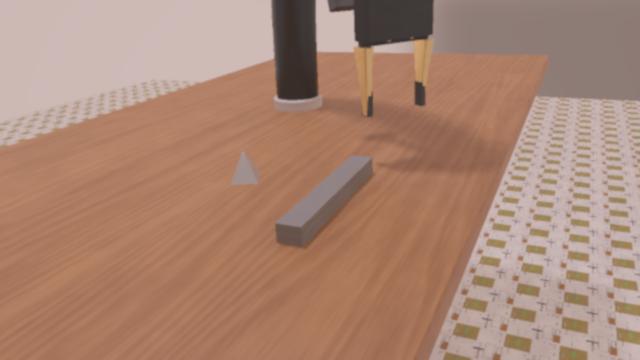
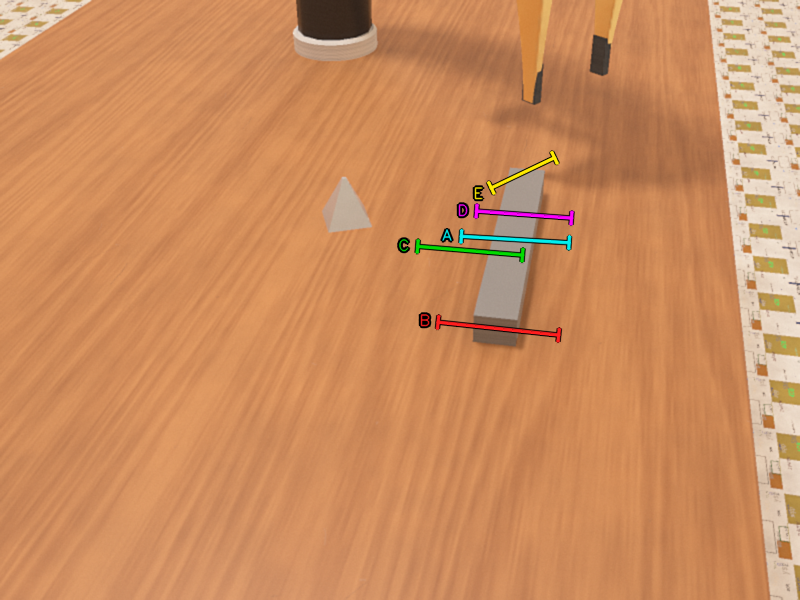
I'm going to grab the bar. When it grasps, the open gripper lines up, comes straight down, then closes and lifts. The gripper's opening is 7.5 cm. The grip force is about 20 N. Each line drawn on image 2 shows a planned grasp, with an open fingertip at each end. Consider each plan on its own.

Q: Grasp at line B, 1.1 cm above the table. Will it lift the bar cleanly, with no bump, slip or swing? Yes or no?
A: Yes

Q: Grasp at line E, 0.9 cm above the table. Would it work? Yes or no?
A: No

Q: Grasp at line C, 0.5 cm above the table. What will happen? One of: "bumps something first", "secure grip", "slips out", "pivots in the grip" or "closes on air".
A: bumps something first
